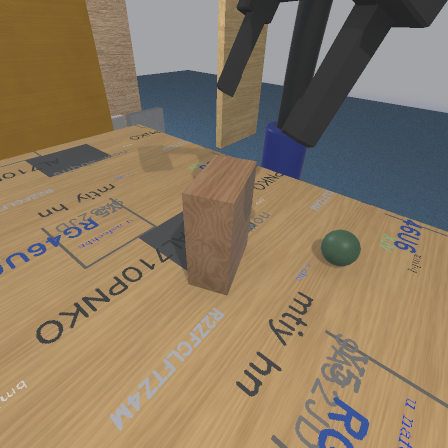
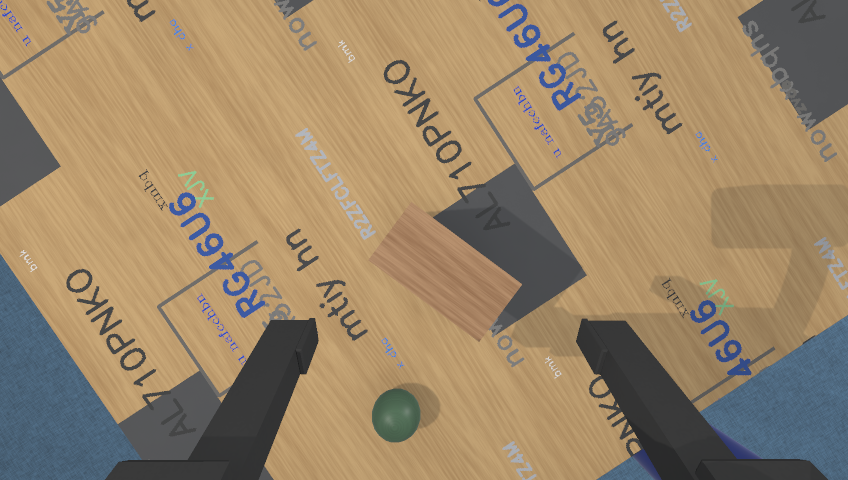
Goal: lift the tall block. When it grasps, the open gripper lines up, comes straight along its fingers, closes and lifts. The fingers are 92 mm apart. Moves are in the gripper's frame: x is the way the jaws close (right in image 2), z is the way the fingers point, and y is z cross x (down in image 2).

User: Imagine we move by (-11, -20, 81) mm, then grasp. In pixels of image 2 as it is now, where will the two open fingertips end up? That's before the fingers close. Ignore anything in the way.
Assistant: (332, 198) and (504, 199)

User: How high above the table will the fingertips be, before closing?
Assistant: 67 mm

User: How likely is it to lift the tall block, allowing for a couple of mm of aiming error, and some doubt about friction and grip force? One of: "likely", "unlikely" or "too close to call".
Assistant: unlikely
